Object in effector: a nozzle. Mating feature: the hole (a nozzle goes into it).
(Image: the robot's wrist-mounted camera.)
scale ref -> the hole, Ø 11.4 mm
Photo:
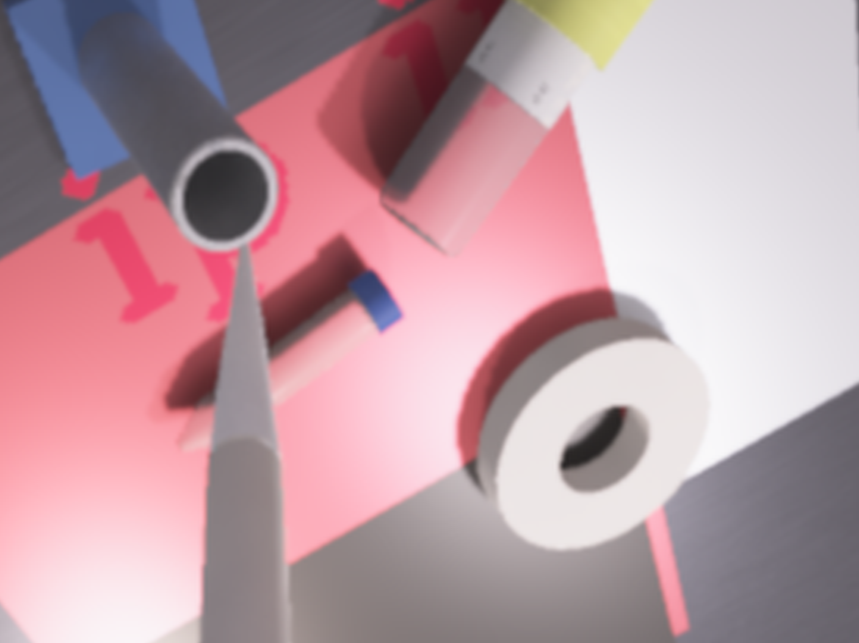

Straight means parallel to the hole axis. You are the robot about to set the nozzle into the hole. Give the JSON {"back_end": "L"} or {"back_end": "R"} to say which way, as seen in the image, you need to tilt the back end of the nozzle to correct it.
{"back_end": "R"}

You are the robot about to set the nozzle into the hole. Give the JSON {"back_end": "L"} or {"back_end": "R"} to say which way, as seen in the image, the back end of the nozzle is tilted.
{"back_end": "L"}

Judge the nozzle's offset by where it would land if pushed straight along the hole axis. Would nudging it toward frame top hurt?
No

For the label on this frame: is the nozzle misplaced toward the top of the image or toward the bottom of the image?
Bottom

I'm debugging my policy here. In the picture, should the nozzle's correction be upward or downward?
Upward
